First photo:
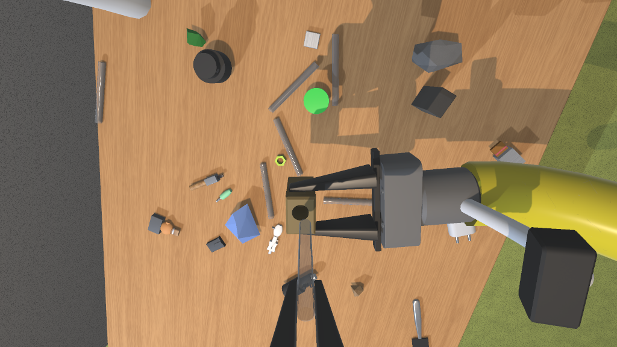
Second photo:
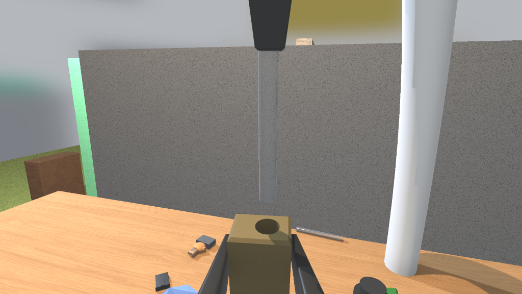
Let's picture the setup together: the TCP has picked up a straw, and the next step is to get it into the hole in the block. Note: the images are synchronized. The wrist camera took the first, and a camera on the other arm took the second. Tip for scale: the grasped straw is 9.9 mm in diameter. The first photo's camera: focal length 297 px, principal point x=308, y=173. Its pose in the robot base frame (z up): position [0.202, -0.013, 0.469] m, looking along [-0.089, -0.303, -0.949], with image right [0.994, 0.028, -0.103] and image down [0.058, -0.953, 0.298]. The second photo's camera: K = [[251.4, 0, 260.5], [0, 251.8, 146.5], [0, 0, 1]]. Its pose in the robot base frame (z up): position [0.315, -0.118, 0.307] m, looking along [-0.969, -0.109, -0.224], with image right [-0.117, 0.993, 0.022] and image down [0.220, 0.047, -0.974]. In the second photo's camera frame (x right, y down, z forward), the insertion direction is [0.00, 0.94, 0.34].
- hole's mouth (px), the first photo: x=300, y=212
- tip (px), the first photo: x=305, y=224
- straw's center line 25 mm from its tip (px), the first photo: x=305, y=239
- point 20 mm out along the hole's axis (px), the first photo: x=300, y=223
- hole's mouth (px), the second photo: x=267, y=226
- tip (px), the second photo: x=267, y=198
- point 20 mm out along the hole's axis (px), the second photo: x=267, y=198
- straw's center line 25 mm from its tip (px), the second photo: x=267, y=159
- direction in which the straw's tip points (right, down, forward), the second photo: [0.00, 0.94, 0.34]
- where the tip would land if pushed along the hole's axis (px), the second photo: x=267, y=230
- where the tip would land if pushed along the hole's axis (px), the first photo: x=304, y=212
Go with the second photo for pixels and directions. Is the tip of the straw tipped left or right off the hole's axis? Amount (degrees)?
right, 0.1 degrees
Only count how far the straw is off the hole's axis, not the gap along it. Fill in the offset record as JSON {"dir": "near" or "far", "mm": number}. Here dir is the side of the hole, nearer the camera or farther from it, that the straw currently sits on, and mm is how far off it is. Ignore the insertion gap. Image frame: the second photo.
{"dir": "near", "mm": 4.0}
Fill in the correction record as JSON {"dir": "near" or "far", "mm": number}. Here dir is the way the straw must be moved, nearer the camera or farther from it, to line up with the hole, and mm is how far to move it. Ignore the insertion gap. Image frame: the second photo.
{"dir": "far", "mm": 4.0}
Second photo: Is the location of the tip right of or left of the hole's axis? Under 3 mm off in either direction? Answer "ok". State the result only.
ok
